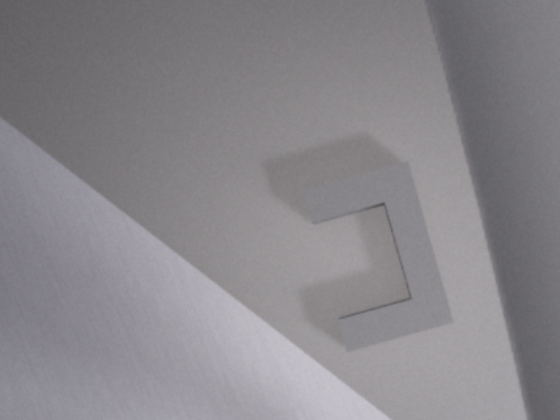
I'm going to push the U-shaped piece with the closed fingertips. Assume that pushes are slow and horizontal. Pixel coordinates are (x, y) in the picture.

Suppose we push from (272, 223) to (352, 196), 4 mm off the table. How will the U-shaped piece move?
It slides, and turns clockwise by about 25° (seen from above).
